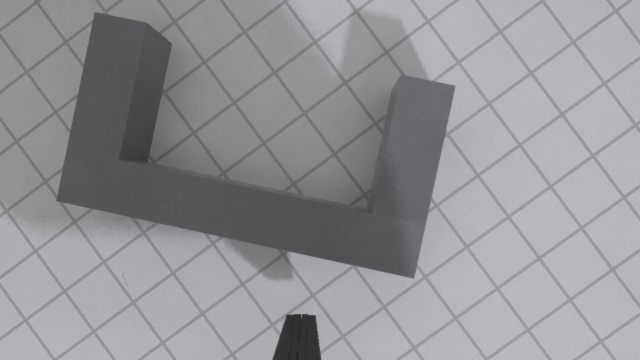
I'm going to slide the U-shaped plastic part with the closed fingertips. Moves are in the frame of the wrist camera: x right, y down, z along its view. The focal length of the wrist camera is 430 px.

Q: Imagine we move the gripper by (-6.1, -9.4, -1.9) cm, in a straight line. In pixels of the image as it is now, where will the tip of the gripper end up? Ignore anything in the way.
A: (85, 16)

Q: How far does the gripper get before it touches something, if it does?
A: About 2.8 cm

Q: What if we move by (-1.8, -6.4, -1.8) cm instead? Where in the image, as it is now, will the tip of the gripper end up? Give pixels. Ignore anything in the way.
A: (237, 122)

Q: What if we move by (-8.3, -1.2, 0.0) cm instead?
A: (49, 287)

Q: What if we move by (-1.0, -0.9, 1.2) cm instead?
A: (275, 288)

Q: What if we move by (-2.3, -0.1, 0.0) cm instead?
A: (232, 320)
